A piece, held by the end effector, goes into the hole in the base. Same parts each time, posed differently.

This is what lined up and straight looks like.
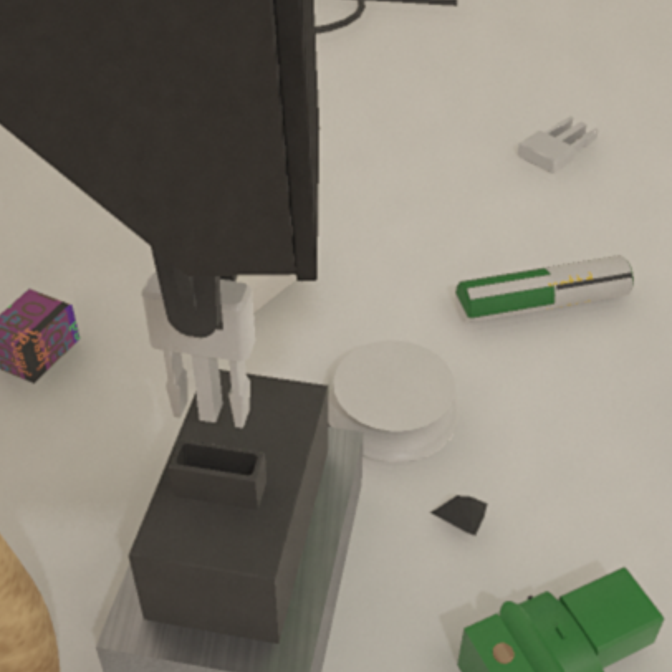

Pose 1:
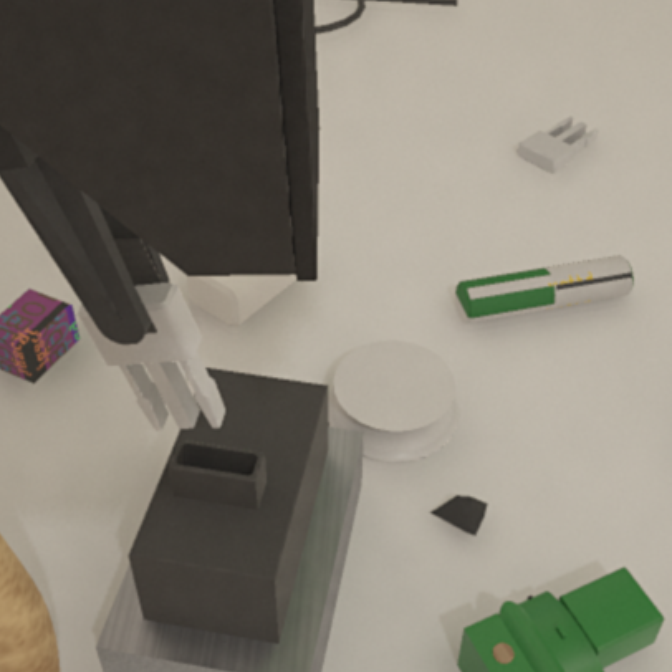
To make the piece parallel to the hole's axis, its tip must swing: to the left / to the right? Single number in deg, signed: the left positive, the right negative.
+14

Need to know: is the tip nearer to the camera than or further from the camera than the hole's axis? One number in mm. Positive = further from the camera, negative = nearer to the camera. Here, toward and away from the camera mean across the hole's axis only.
+3

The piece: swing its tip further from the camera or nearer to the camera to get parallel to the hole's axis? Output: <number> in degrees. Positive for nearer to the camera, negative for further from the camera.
-6

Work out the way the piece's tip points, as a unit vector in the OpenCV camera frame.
[0.24, 0.77, 0.60]

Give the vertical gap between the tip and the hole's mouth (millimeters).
14 mm

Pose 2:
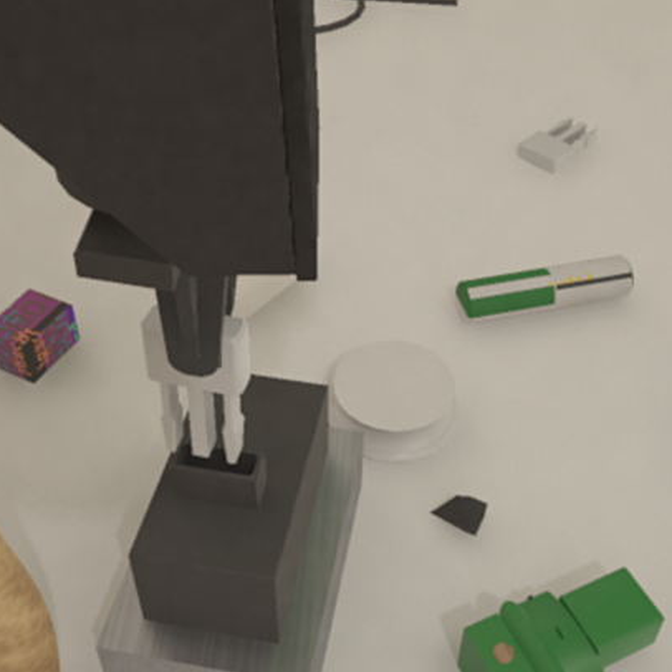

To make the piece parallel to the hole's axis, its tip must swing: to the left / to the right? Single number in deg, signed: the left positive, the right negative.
-2

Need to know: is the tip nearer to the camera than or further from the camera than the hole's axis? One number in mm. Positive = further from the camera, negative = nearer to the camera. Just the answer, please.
-3

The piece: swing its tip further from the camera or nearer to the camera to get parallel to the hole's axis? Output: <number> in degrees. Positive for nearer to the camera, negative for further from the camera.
-3

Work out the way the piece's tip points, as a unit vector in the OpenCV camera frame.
[-0.04, 0.80, 0.60]

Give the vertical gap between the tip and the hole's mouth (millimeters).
9 mm

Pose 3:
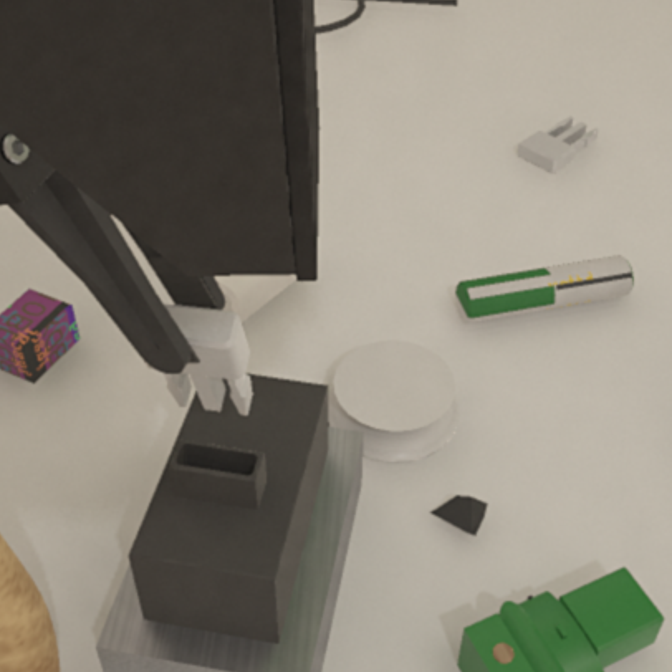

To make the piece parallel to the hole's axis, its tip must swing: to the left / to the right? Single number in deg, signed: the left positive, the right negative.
+7

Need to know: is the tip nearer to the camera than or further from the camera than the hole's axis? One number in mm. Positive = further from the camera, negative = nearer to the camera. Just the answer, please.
+5

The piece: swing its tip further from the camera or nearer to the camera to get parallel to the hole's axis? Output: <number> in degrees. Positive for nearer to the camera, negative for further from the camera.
+17

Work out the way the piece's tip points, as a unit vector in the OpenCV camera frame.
[0.04, 0.52, 0.85]

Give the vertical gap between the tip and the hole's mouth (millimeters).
18 mm

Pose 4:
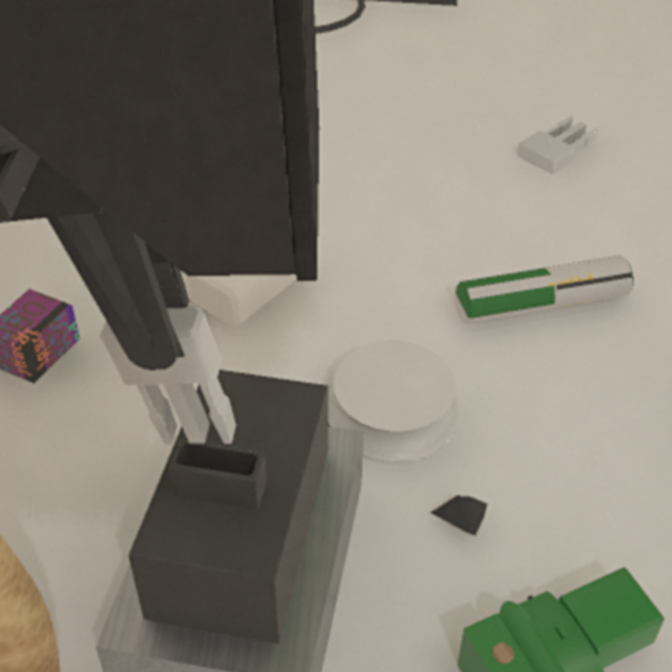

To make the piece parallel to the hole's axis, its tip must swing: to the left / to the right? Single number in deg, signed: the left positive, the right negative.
+11

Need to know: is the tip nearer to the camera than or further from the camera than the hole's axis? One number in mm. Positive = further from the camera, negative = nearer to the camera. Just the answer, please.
+2

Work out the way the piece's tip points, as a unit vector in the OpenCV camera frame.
[0.16, 0.73, 0.66]

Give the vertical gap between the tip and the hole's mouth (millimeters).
9 mm

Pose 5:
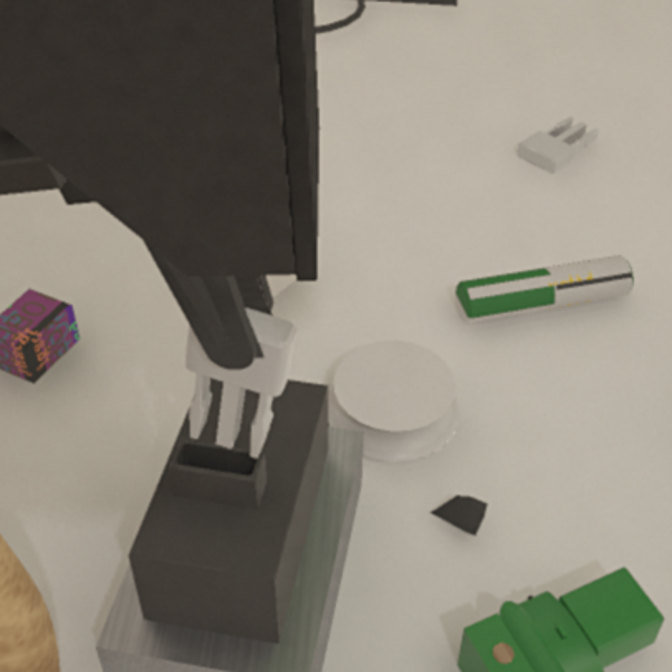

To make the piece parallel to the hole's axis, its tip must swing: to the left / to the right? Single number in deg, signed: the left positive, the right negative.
-9

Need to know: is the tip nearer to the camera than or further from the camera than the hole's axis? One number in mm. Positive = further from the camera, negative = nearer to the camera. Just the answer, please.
-4

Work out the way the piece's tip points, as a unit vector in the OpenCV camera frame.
[-0.18, 0.75, 0.64]

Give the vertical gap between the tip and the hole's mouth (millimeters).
12 mm

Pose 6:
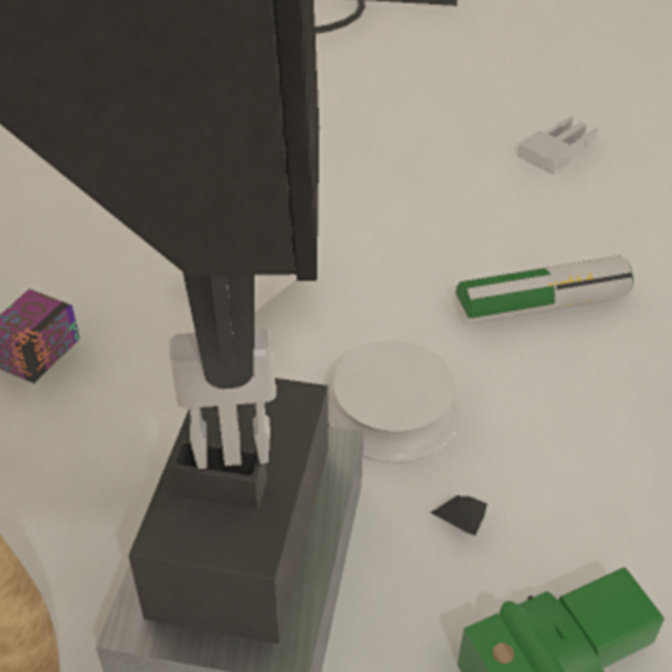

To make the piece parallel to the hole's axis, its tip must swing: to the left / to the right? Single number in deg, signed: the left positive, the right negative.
0

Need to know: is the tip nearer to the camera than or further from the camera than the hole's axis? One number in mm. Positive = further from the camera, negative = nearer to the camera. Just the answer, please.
-1

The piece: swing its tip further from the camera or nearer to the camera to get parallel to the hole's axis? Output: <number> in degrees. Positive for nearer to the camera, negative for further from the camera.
0

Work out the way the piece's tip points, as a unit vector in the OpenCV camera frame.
[-0.02, 0.76, 0.65]

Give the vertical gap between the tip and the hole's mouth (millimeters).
2 mm

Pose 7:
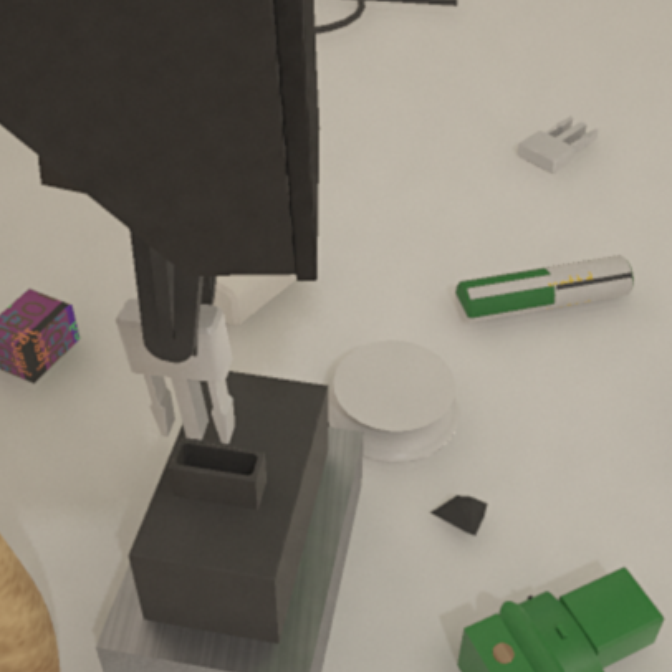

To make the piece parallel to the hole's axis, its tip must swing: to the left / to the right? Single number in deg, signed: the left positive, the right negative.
+4

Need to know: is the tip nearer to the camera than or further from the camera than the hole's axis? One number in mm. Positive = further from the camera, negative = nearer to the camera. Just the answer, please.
+1

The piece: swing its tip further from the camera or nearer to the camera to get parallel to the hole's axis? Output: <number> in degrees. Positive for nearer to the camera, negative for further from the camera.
+1

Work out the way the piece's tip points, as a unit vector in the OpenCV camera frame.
[0.04, 0.74, 0.67]

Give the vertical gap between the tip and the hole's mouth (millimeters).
11 mm
